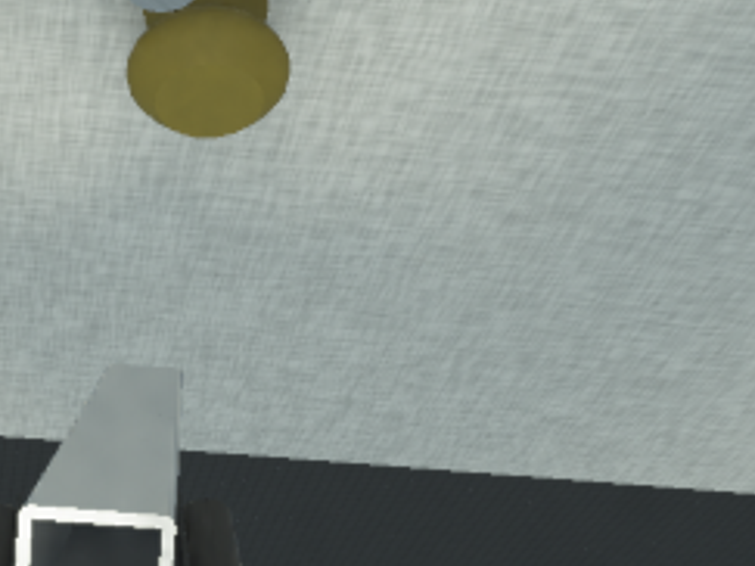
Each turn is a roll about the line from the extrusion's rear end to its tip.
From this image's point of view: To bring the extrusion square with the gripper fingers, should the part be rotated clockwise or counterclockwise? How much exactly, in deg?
5° counterclockwise
